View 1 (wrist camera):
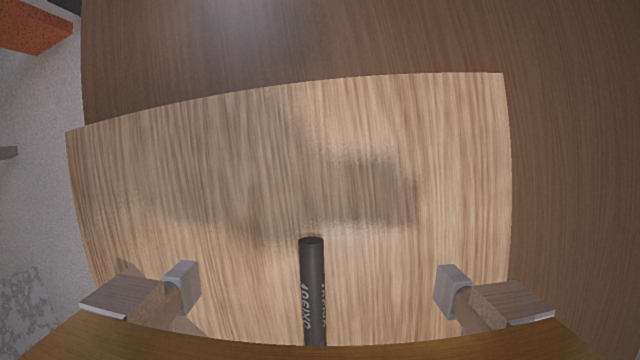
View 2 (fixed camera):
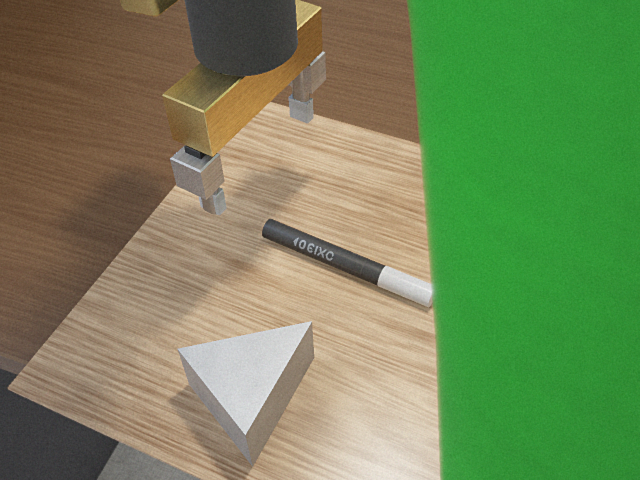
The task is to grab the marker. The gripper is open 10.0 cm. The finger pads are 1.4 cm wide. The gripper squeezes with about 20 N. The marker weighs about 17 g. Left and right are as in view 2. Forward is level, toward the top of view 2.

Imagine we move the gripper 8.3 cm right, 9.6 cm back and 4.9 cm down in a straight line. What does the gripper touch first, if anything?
The triangular solid steel block
